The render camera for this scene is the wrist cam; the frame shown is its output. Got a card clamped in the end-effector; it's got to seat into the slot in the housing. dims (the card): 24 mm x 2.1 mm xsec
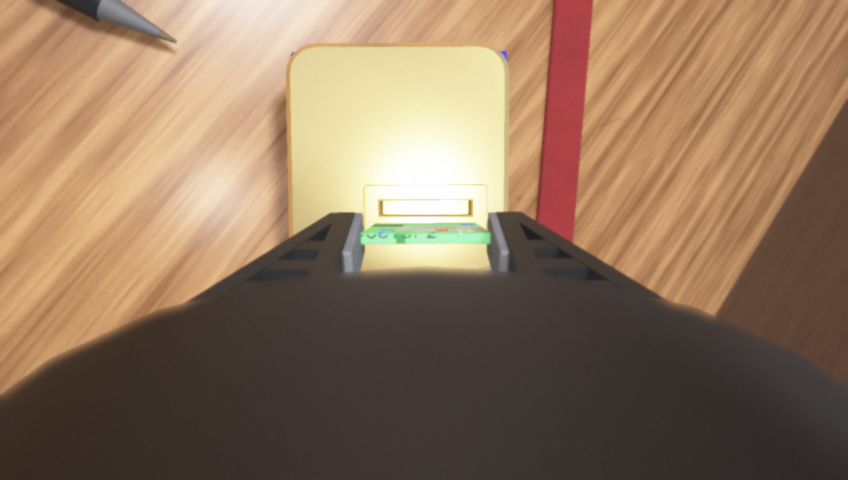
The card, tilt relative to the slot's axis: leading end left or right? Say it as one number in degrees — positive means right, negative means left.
0

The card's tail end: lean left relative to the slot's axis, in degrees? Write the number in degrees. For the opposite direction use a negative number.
0
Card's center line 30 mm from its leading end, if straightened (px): [425, 235]
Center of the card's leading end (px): [425, 226]
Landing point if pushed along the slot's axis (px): [425, 221]

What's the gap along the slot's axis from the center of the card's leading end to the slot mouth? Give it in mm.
Can't tell exactly when looking along the axis: roughly 17 to 34 mm. A side view would help.
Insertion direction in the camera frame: [0.00, -0.08, 1.00]
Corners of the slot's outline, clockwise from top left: [379, 200], [471, 200], [471, 215], [380, 215]
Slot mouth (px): [425, 208]

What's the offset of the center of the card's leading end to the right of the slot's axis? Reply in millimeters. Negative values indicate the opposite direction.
-0.1

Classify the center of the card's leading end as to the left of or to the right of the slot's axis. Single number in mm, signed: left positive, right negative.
+0.1
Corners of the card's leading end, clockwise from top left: [375, 222], [475, 221], [475, 230], [375, 231]

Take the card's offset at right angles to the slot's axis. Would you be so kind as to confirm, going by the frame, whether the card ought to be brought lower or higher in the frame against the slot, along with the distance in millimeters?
Higher, 3.9 mm

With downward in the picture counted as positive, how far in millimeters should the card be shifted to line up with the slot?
-3.9 mm
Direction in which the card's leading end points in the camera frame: [0.00, -0.09, 1.00]
